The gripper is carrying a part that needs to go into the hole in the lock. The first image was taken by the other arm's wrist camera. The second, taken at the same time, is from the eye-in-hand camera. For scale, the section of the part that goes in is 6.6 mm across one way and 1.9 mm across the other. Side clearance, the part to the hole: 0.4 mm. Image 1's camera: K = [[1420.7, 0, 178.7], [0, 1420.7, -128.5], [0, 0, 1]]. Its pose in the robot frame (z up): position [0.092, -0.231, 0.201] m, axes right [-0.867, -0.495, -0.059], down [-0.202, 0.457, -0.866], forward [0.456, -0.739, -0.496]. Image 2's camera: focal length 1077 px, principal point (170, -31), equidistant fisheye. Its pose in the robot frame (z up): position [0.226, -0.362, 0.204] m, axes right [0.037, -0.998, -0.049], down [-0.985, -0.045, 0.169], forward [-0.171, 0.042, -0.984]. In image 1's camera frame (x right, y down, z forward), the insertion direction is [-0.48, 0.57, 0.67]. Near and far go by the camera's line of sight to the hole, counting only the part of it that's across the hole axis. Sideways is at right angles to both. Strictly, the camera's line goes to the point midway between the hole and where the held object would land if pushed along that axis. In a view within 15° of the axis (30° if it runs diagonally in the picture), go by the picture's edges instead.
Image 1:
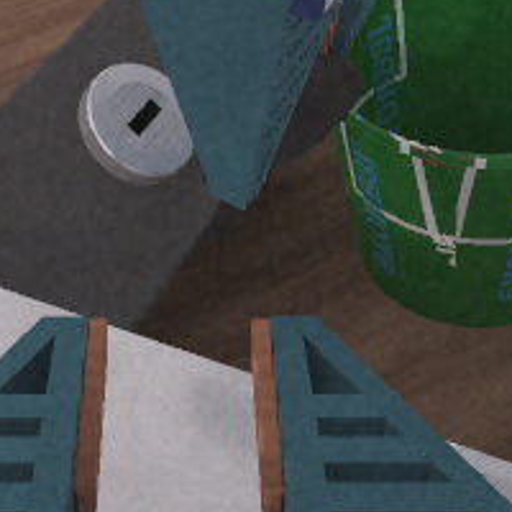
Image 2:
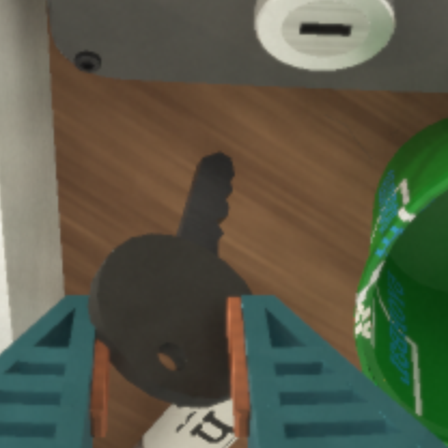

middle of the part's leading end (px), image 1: (224, 235)
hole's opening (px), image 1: (144, 117)
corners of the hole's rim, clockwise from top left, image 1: (150, 98), (162, 109), (138, 136), (126, 125)
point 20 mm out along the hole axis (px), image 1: (206, 57)
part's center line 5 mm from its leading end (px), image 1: (232, 219)
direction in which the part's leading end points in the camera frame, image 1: [-0.19, 0.65, 0.74]
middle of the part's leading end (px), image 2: (222, 158)
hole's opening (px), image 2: (325, 29)
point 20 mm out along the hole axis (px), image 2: (329, 146)
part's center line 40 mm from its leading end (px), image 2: (166, 364)
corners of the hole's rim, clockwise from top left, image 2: (300, 22), (352, 24), (350, 36), (298, 33)
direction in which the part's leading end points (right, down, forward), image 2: [0.21, -0.51, 0.83]
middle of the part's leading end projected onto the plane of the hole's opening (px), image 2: (224, 106)
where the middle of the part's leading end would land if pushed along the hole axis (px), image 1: (192, 260)
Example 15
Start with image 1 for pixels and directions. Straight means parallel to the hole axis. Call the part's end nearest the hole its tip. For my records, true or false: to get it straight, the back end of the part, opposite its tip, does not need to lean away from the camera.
False
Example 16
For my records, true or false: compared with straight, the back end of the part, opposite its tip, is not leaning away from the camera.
True
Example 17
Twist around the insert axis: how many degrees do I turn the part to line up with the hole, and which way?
26°, counterclockwise
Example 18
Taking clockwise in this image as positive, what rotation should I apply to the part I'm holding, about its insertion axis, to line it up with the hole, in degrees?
-26°
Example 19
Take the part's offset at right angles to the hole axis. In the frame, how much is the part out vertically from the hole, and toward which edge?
21.5 mm, toward the bottom edge
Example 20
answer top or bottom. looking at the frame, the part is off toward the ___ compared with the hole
bottom
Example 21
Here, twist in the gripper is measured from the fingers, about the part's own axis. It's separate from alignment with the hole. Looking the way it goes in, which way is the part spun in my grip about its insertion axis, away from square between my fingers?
Clockwise
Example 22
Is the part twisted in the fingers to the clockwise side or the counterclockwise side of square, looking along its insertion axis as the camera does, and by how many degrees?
the clockwise side, 28 degrees
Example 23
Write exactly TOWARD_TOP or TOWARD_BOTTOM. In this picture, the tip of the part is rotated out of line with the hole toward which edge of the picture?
TOWARD_BOTTOM
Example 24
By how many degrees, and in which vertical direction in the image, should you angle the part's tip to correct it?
14° up
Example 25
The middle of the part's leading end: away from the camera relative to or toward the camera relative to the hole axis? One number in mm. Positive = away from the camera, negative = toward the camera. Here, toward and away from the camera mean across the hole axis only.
-10.9
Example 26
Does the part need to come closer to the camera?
No.
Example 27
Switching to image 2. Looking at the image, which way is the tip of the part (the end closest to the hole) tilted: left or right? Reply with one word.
right
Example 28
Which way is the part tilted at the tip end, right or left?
Right
